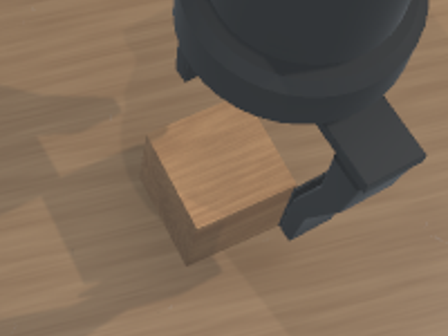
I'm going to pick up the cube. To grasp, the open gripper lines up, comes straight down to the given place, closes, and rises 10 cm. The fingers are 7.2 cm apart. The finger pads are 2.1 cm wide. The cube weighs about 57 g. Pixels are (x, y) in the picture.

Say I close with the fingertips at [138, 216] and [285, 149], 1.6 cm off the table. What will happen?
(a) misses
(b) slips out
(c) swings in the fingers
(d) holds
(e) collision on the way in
d
